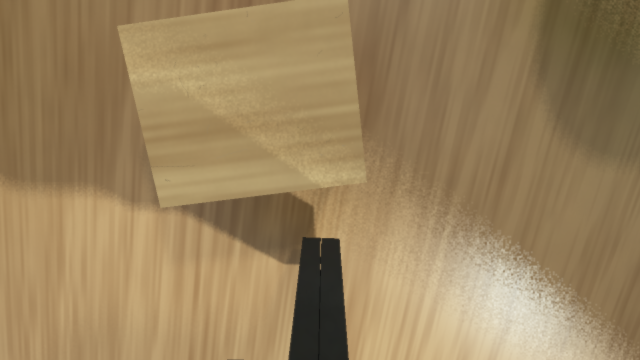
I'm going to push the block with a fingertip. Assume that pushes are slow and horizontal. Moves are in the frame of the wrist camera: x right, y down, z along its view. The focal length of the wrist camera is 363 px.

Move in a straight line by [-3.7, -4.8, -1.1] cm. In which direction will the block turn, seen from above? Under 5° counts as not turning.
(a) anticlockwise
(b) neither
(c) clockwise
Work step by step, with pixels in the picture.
The push goes from [320, 262] to [195, 108].
In the picture, it goes mostly up.
The center of mass is at [264, 104]. Projected to the push's height, it's at [271, 103].
The push's line passes left of the center of mass.
Pushing up, left of the center of mass, turns it clockwise.
Answer: c
